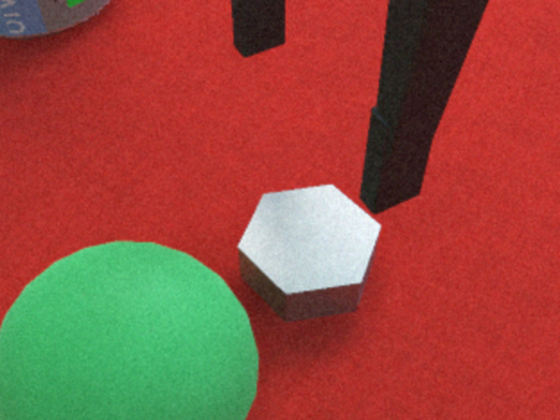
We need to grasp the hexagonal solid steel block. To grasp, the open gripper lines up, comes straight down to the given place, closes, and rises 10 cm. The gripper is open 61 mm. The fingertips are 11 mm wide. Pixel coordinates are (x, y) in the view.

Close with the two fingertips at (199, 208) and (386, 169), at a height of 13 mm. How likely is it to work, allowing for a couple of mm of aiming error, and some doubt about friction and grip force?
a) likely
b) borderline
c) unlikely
b
